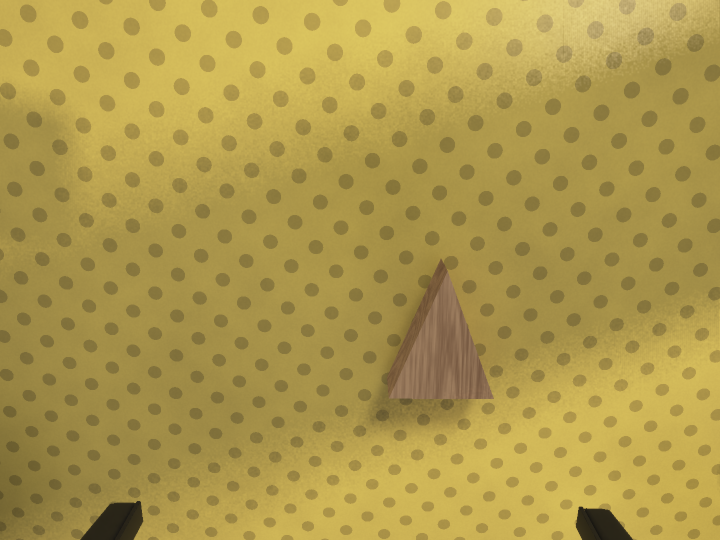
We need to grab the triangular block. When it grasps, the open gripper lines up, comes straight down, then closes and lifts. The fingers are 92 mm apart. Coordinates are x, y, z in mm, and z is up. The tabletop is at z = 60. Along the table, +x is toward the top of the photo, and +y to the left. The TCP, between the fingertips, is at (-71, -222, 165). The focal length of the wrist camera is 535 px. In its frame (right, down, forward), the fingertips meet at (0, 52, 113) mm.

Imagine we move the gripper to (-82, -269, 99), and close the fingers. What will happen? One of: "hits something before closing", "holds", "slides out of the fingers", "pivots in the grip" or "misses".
misses

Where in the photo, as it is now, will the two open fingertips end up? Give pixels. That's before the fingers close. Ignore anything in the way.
(365, 397) and (639, 400)

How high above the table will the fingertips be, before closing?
39 mm

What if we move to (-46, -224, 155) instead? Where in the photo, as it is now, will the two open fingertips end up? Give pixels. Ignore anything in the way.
(156, 380) and (580, 385)

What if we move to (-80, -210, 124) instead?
(163, 432) and (479, 435)
